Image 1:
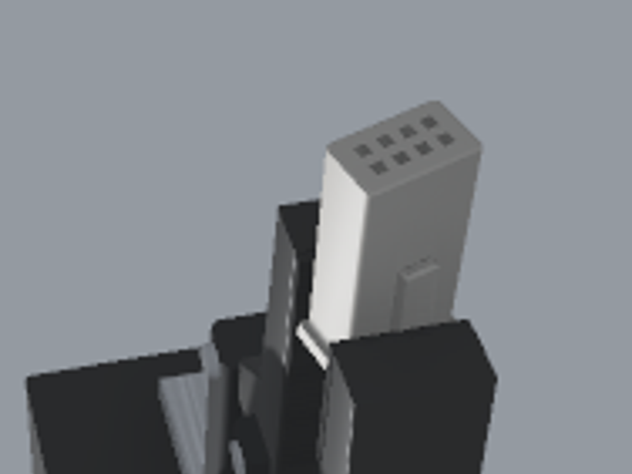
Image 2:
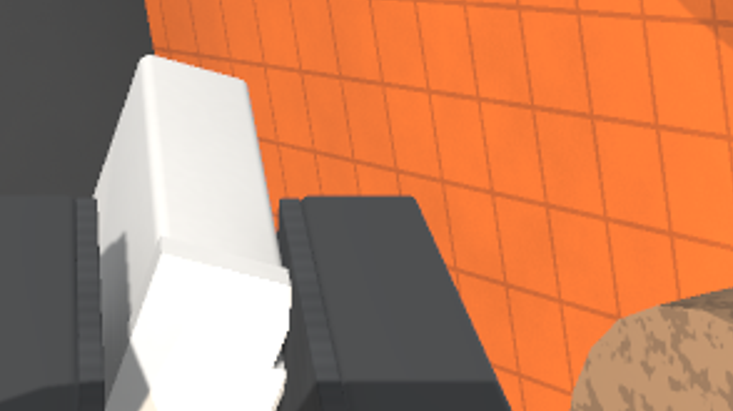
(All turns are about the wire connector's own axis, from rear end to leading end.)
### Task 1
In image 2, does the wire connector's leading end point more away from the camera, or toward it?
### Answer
Away

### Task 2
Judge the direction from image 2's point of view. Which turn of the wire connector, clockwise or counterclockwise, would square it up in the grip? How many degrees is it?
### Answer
Counterclockwise, 16°
